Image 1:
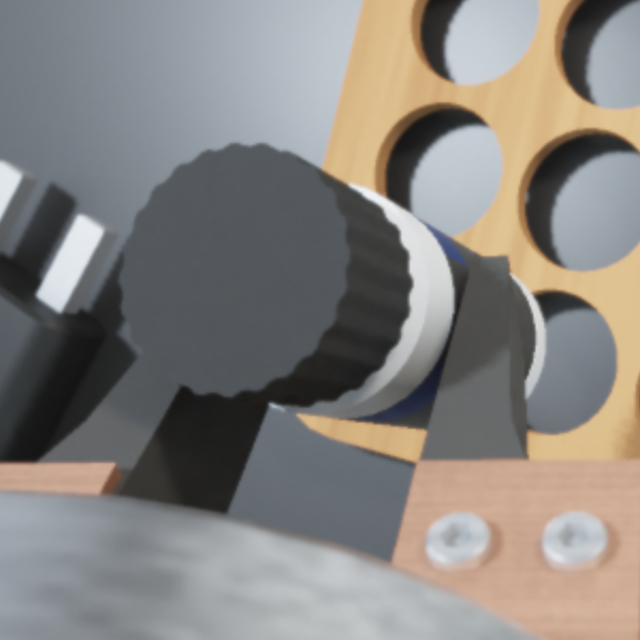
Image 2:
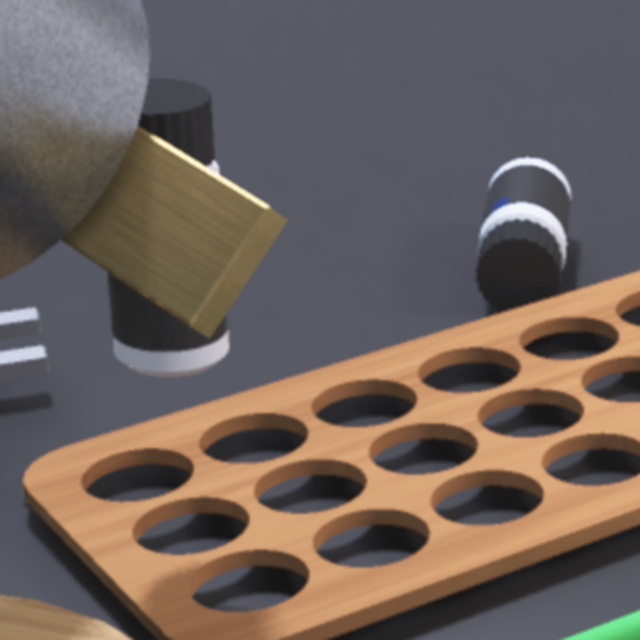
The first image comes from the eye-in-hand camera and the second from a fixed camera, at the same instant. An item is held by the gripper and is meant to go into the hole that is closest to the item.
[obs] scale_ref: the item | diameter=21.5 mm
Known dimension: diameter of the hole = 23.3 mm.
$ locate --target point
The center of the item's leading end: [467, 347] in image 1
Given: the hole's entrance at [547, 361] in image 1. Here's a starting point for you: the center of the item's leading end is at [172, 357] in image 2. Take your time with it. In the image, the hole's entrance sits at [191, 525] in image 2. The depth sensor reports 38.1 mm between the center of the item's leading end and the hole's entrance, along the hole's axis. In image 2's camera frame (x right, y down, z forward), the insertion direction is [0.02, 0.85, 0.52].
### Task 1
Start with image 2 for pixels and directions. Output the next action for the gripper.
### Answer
Tilt the item's rear end 5 degrees to the left, pivoting on its leading end. Move the item 1.6 mm to the left and 1.9 mm further from the camera. Then push it straight in.
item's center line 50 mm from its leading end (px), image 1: [245, 271]
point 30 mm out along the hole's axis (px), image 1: [474, 353]
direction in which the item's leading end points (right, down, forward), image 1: [0.24, 0.17, 0.96]
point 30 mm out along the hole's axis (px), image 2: [169, 392]
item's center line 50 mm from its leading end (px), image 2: [154, 106]
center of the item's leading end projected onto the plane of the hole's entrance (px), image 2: [200, 528]
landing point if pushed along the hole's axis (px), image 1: [562, 360]
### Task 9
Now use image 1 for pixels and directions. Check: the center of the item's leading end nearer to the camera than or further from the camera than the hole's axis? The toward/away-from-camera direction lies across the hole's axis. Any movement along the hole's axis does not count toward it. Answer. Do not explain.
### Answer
nearer
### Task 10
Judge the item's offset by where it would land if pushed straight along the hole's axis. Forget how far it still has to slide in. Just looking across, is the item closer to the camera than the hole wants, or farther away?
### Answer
closer
